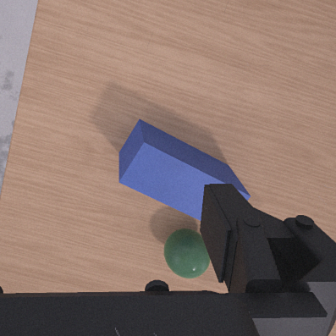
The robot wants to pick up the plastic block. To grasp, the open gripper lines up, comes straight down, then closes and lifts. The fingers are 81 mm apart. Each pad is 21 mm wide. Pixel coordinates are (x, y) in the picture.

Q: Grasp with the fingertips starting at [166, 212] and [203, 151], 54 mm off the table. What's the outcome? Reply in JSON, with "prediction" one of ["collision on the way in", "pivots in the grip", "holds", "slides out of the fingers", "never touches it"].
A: {"prediction": "holds"}
